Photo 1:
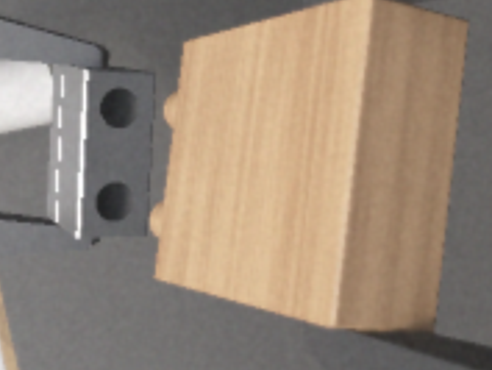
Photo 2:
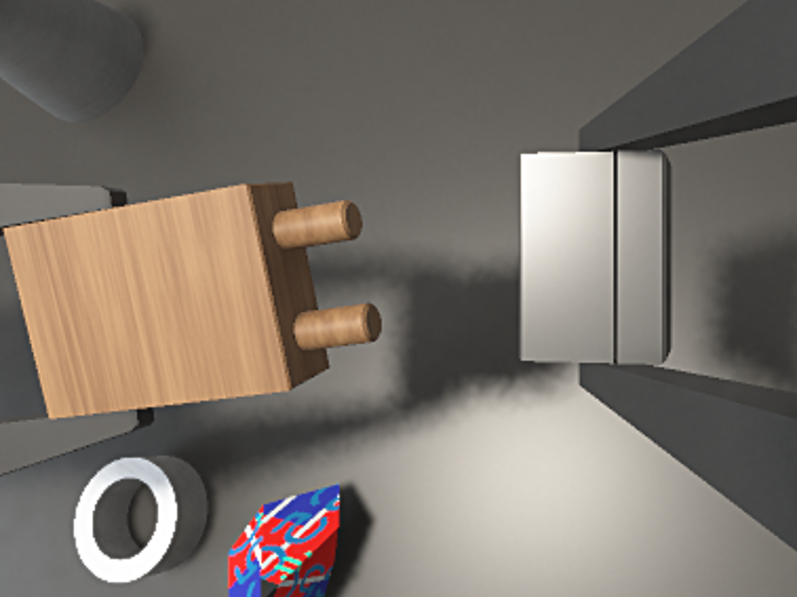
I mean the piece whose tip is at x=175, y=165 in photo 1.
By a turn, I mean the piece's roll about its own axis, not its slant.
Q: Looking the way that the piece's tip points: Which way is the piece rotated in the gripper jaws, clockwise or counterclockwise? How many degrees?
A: clockwise, 7°
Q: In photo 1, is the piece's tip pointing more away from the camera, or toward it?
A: away
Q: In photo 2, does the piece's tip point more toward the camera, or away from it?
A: toward
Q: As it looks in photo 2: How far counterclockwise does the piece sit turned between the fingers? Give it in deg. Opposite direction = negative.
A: 7
